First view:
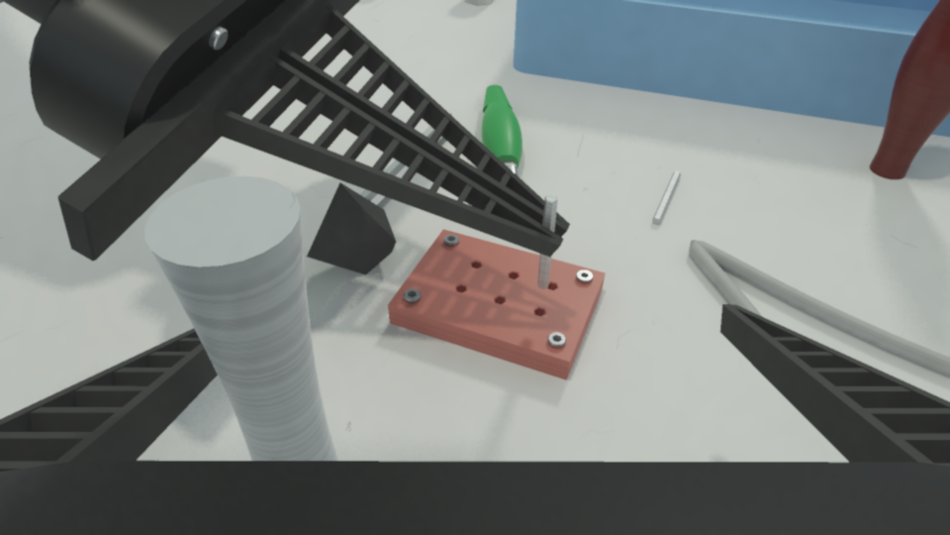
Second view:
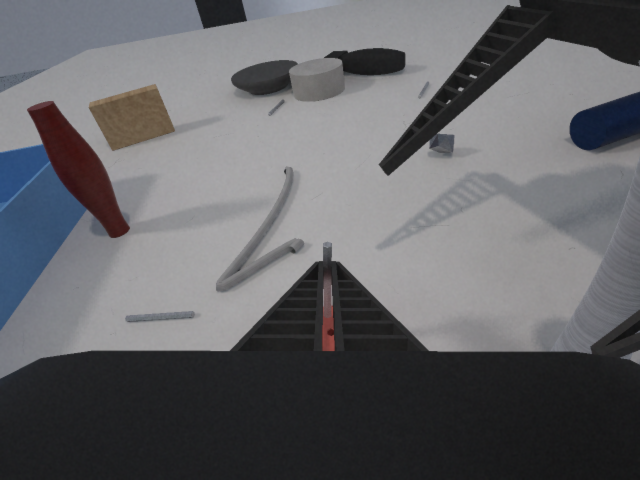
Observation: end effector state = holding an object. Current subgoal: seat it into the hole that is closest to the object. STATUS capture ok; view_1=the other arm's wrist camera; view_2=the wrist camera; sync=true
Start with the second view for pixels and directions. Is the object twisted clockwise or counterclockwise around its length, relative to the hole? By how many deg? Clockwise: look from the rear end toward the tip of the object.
Unclear from this view: somewhere between 6 degrees clockwise and 23 degrees counterclockwise. A closer look or another angle would help.
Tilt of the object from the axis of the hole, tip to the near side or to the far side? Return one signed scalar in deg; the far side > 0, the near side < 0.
0
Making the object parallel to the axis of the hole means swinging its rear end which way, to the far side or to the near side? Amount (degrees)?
0 degrees
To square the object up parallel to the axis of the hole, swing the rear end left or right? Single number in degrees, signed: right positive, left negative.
-9
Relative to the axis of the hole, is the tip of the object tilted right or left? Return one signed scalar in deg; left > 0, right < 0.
9
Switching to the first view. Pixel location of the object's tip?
(542, 285)
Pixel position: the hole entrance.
(539, 311)
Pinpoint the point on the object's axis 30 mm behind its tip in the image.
(550, 212)
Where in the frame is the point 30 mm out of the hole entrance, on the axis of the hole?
(548, 232)
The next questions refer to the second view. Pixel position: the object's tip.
(327, 315)
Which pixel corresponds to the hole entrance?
(331, 331)
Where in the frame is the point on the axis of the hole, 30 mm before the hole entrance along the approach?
(319, 279)
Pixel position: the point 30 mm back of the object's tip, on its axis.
(327, 255)
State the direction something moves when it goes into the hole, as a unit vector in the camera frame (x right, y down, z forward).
[0.16, 0.76, 0.63]
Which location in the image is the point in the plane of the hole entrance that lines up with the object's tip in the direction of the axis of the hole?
(331, 331)
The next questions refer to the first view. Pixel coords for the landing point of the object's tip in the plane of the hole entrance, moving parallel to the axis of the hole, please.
(539, 311)
